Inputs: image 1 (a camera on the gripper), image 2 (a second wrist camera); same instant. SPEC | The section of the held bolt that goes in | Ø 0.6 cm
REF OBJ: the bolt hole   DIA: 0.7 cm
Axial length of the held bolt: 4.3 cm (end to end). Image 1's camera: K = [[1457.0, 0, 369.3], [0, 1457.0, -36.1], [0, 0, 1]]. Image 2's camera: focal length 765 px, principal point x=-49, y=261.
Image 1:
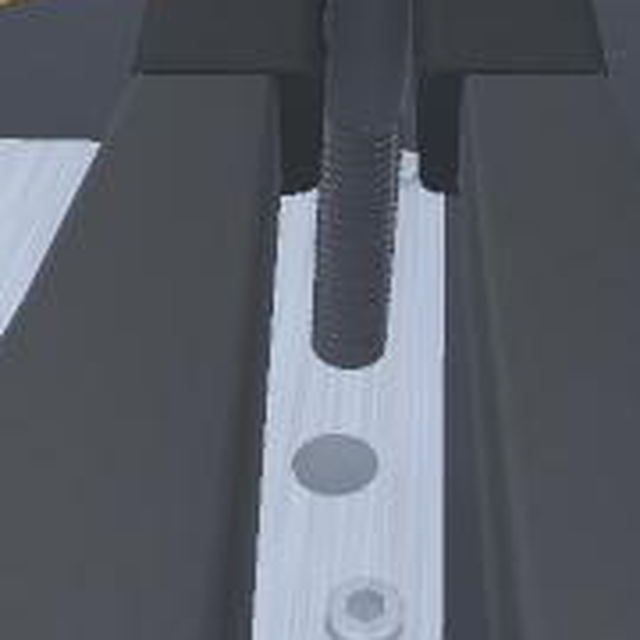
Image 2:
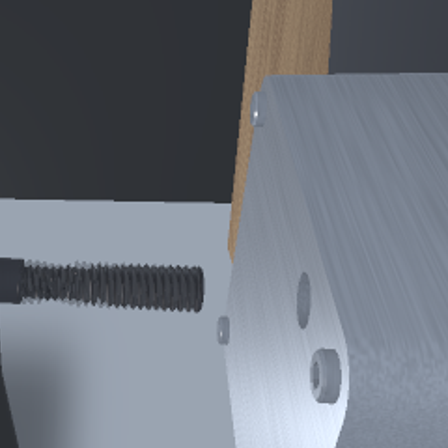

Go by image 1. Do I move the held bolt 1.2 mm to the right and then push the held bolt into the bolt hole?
Not yet. That move goes the wrong way. Swing the held bolt's back end 3.0° to the left and 3.6° further from the camera, pivoting on its tip. Move the held bolt 1.2 mm to the left. Then guide it straight in.
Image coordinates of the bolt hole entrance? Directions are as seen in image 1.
x=335, y=463
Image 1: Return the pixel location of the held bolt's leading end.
x=348, y=345
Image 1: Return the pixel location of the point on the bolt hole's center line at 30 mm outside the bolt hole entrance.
x=331, y=146
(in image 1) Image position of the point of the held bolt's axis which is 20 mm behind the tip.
x=361, y=131
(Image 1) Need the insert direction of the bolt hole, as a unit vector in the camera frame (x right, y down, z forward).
[0.00, 0.91, 0.41]
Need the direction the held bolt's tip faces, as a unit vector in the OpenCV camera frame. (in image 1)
[-0.05, 0.88, 0.47]
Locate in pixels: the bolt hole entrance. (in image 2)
x=303, y=300
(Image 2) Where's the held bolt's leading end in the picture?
x=199, y=289
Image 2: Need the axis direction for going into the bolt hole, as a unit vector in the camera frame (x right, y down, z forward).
[0.98, 0.04, -0.21]
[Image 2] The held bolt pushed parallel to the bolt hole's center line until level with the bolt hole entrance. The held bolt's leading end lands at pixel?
x=305, y=294
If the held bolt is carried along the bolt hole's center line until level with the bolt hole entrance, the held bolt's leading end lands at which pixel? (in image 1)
x=349, y=465
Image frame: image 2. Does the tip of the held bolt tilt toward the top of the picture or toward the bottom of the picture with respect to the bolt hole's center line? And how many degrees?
0.3° down
